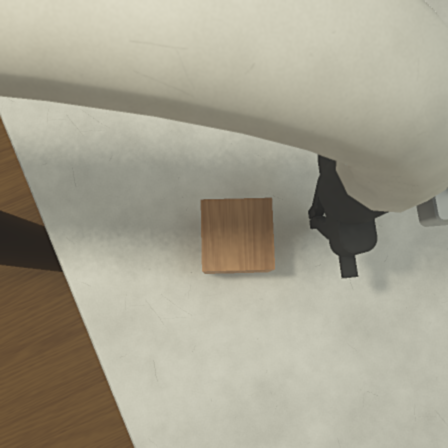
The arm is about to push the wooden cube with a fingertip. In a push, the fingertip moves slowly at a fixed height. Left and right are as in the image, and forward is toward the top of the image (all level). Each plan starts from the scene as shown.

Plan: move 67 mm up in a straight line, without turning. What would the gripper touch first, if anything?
Nothing

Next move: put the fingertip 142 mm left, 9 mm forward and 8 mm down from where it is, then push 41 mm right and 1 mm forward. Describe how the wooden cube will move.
It slides, and turns clockwise by about 10° (seen from above).

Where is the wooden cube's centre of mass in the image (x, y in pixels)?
(236, 238)
